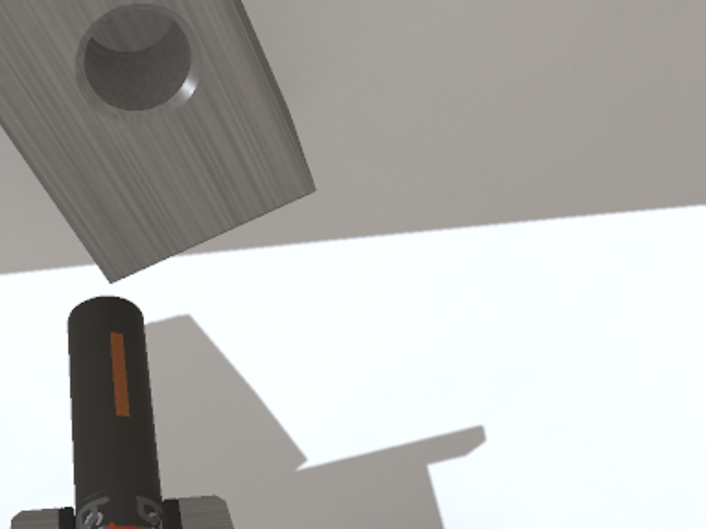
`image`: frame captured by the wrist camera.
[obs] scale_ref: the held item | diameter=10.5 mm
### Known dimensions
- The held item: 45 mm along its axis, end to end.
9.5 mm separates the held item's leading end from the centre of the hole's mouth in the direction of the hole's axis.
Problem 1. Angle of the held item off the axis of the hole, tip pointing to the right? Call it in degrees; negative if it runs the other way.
+1
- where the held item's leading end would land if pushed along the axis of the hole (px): (101, 276)
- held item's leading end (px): (105, 320)
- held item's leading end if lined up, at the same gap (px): (144, 107)

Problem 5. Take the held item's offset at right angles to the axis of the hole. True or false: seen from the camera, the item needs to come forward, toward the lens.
True

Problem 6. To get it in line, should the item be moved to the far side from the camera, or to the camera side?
To the camera side, 31.1 mm.
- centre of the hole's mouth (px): (138, 66)
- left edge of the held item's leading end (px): (69, 324)

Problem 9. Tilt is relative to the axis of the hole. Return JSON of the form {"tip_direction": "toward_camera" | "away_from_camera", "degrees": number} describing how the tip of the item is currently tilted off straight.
{"tip_direction": "toward_camera", "degrees": 6}

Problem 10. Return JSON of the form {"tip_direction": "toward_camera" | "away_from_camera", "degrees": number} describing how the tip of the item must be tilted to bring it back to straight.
{"tip_direction": "away_from_camera", "degrees": 6}
